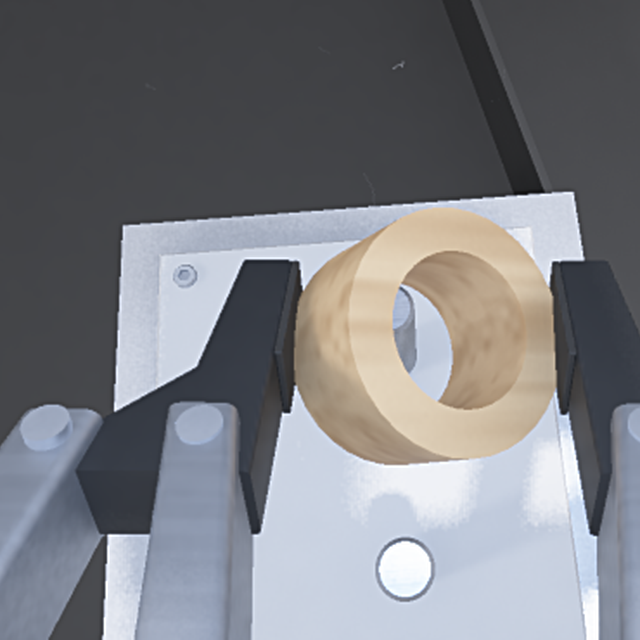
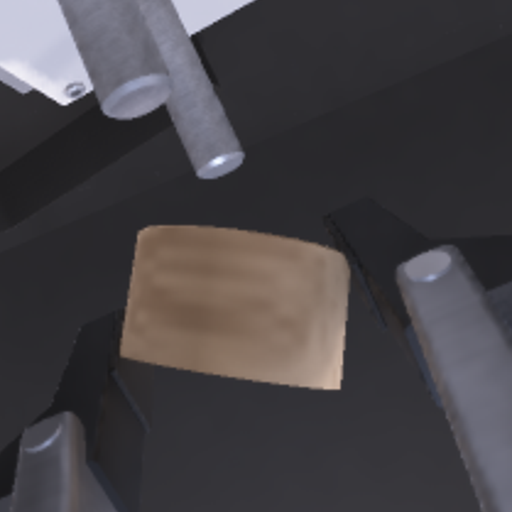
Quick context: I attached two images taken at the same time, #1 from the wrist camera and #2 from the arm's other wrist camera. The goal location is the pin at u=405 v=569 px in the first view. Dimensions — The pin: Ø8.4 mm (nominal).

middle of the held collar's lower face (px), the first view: [392, 350]
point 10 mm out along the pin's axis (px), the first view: [403, 571]
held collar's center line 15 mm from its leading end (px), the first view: [453, 331]
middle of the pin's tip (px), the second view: [140, 102]
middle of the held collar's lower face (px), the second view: [242, 246]
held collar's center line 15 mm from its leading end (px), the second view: [229, 356]
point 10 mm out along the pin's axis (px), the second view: [175, 183]
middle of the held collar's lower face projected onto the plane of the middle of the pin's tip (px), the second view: [202, 157]
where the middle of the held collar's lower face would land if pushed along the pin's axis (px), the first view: [396, 371]

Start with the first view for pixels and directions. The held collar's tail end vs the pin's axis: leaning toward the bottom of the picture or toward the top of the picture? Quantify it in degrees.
down, 2 degrees

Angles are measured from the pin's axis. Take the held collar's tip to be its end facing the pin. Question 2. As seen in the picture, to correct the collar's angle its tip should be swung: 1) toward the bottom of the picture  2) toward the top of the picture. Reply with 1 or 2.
1

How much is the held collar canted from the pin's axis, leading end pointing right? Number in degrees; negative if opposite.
-31

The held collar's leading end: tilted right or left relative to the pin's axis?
left

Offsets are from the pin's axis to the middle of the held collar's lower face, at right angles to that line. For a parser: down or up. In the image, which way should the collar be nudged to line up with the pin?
down

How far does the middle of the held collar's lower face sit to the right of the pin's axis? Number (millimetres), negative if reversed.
-1.5

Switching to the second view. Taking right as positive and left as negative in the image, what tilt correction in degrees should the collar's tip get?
-31°
